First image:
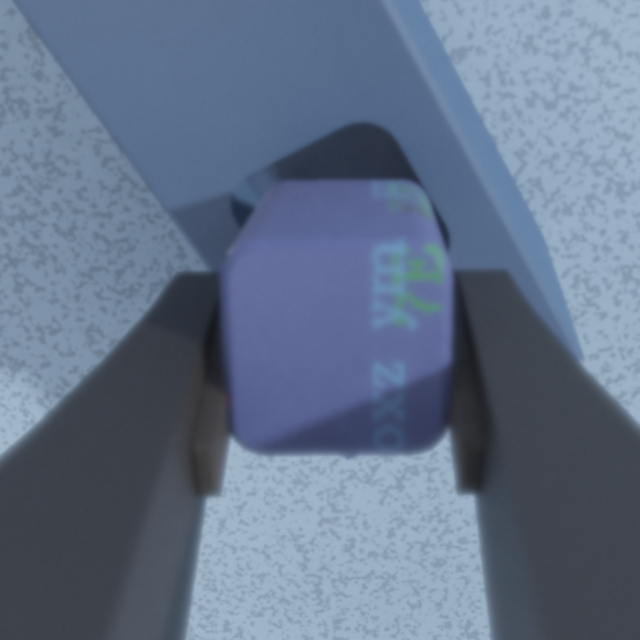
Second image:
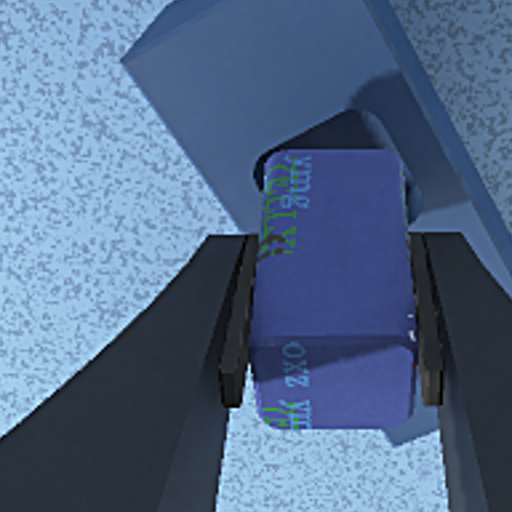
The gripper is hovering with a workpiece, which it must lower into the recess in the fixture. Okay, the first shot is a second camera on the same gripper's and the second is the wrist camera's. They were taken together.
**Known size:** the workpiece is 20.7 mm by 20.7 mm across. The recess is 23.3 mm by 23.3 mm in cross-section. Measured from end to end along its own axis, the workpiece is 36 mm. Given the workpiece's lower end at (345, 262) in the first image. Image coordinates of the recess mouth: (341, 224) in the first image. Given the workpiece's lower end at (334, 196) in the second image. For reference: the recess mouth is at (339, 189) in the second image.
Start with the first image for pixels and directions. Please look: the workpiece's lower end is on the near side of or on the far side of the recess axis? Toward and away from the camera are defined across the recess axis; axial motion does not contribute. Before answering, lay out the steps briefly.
The first image: tip at (345, 262), recess at (341, 224)
The second image: tip at (334, 196), recess at (339, 189)
Let g be the gap along the axis, d the offset away from the first image's camera, and s the offset to the right in the first image
s ≈ 0.6 mm
In the first image it looks 4.6 mm out along the axis: 0.46 g + 0.89 d = 4.6
In the second image it looks 1.1 mm out along the axis: 0.44 g - 0.9 d + 0.01 s = 1.1
Solving: g = 6.3 mm, d = 1.9 mm
=> far side

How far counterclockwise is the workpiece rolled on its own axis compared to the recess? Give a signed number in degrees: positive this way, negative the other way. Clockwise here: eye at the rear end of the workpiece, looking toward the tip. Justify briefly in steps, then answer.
Across its tip, its midline runs from (268, 262) to (423, 261)
Matched to the recess, that would run from (279, 297) to (413, 225)
So it's rolled about 28° clockwise
=> -28

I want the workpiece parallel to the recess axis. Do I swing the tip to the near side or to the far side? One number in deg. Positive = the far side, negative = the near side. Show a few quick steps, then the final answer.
If it were straight, the workpiece would be seen about 30° from end-on
It's seen about 13° from end-on
Its rear end leans 30 - 13 = 17° to the near side, so its tip points to the far side
=> -17

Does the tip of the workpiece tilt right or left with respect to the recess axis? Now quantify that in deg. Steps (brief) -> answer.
Tip at (345, 262)
30 mm back along its center line: (338, 334)
If it were straight, that would be at (343, 412)
The difference has a component of 6.6 px left
At about 10.31 px/mm, that's 6.6 / 10.31 = 0.6 mm
Its rear end leans asin(0.6 / 30) = 1° that way, so its tip points right
=> right, 1°
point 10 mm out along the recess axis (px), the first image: (340, 263)
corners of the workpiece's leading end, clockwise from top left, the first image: (266, 186), (423, 185), (422, 335), (271, 336)
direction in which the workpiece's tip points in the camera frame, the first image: [0.01, -0.24, 0.97]
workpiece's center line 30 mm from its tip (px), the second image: (334, 353)
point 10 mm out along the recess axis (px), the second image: (338, 218)
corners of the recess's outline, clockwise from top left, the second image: (241, 164), (367, 98), (433, 214), (313, 270)
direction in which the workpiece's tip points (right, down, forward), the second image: [-0.01, -0.71, 0.70]
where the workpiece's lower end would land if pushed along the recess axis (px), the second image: (335, 179)
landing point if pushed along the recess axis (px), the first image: (346, 237)

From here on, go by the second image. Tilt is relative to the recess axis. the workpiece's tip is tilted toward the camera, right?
yes

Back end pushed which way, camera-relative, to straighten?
Toward the camera.
